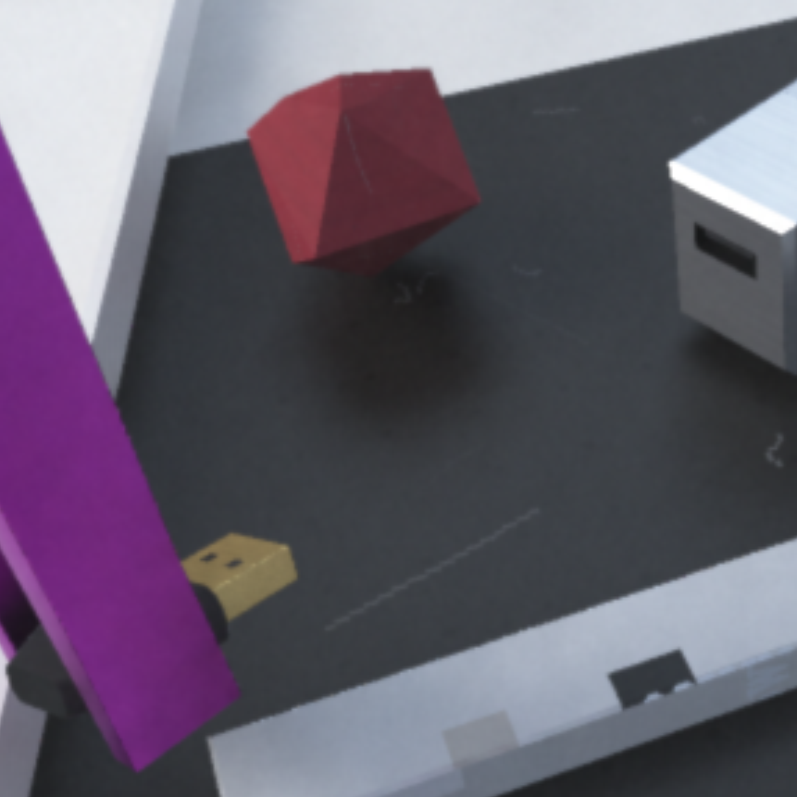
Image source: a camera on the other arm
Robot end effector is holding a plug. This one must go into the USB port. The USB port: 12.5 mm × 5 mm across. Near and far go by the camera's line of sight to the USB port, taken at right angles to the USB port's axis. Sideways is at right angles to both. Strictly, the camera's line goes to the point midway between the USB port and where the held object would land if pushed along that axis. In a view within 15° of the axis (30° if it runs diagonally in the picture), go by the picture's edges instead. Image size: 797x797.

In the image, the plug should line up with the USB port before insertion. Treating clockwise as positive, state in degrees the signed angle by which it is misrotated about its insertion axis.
-22°
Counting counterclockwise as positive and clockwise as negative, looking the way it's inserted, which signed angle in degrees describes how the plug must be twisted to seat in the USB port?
-22°
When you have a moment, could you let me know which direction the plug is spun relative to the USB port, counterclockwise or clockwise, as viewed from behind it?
Counterclockwise
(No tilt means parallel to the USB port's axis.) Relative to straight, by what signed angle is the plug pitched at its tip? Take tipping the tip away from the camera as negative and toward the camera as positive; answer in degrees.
-10°
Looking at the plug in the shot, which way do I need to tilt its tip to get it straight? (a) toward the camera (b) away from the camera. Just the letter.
a
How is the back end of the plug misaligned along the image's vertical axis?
Tilted up
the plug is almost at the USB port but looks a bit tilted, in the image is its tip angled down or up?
its tip is angled down.
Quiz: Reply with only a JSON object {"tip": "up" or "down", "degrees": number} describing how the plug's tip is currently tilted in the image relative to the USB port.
{"tip": "down", "degrees": 4}
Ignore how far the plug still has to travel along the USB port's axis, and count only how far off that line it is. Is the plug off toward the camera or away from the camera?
toward the camera
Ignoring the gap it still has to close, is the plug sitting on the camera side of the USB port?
Yes
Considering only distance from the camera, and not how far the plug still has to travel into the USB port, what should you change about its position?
Move it farther from the camera
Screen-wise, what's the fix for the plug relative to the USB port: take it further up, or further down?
Take it further down on the screen.
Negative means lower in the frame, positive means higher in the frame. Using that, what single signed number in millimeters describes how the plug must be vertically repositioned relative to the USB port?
-1.7 mm
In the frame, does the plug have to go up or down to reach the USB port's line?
It has to go down in the frame.
